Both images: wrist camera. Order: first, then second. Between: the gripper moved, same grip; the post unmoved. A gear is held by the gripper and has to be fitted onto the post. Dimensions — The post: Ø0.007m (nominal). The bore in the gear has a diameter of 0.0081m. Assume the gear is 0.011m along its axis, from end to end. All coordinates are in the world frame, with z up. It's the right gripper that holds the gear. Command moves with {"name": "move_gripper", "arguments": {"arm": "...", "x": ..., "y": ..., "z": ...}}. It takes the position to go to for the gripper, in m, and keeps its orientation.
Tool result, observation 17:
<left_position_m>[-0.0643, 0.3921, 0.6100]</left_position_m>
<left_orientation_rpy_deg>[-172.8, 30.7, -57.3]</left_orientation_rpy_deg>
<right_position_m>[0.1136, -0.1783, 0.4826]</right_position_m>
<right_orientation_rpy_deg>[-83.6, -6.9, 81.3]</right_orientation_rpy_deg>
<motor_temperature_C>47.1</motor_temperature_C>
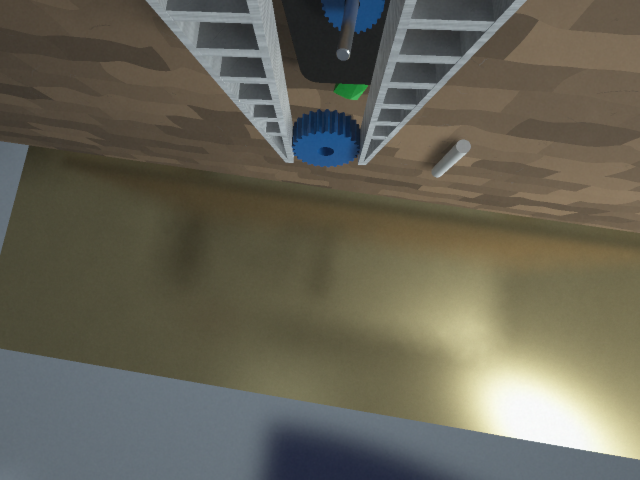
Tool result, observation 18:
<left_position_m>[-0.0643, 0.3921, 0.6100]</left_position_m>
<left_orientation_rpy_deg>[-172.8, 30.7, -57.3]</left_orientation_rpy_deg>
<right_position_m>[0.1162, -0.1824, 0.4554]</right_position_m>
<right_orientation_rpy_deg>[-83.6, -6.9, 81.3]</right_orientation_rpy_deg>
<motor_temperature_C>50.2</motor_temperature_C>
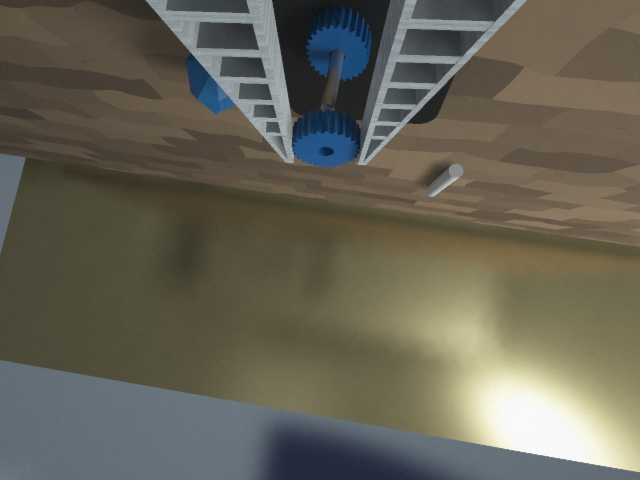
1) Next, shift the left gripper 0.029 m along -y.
{"name": "move_gripper", "arguments": {"arm": "left", "x": -0.0643, "y": 0.3631, "z": 0.6100}}
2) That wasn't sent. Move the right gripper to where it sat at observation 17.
{"name": "move_gripper", "arguments": {"arm": "right", "x": 0.1136, "y": -0.1783, "z": 0.4826}}
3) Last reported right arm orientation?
[-83.6, -6.9, 81.3]
